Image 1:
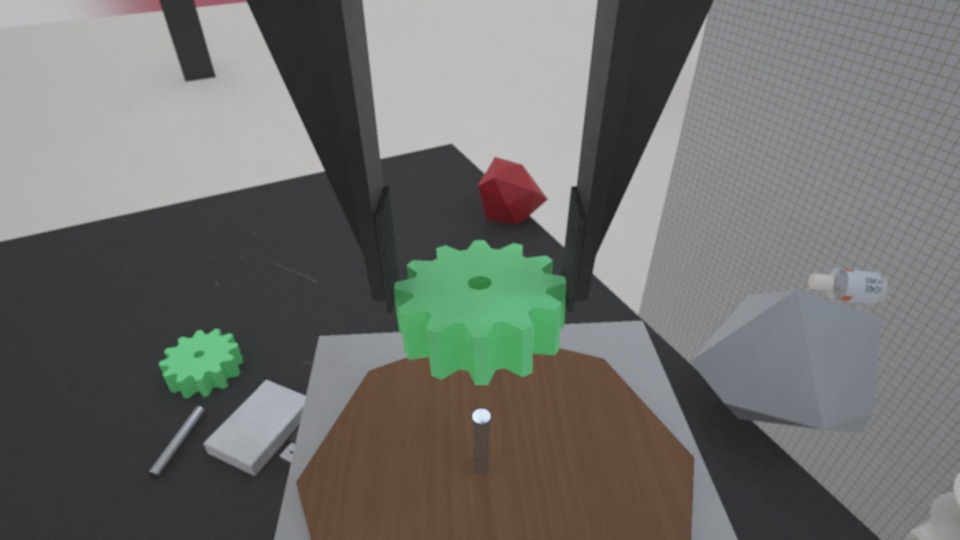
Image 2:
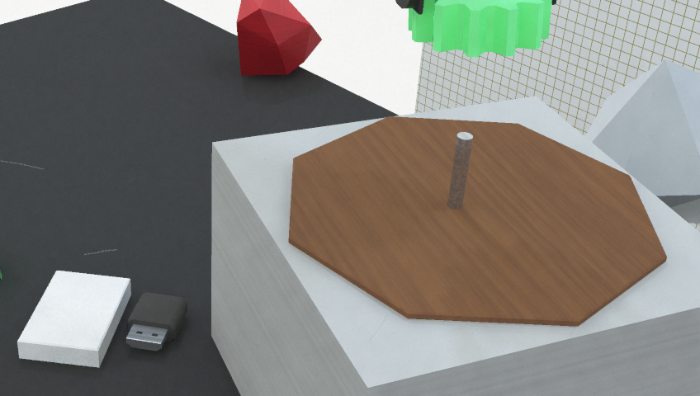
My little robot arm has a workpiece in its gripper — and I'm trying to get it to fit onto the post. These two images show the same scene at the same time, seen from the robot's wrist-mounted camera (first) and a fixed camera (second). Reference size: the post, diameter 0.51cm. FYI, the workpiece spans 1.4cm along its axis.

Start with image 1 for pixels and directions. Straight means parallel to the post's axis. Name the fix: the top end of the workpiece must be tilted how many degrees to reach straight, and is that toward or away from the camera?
5 degrees toward the camera
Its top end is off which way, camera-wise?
Away from the camera.
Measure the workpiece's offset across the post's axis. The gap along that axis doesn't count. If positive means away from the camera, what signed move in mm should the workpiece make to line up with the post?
-1.3 mm
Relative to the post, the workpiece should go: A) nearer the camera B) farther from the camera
A
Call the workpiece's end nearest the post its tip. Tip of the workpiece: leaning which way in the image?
Right
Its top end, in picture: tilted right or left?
left
